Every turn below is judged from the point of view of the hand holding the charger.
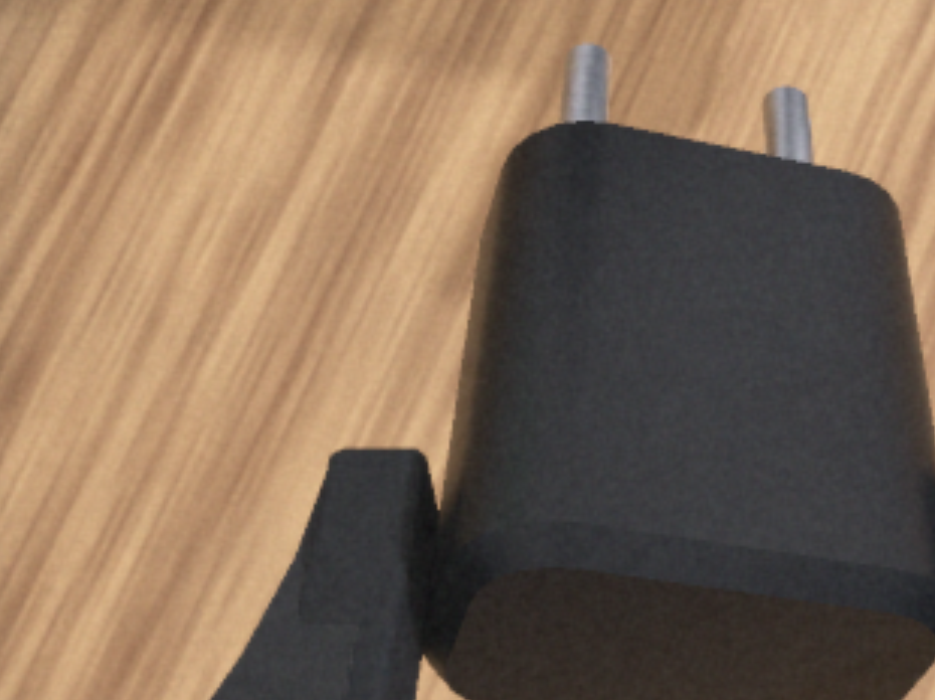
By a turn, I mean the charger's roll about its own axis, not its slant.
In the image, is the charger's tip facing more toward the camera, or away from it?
Away
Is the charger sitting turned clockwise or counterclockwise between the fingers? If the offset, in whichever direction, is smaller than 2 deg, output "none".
Clockwise
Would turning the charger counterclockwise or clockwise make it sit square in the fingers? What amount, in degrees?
Counterclockwise, 16 deg
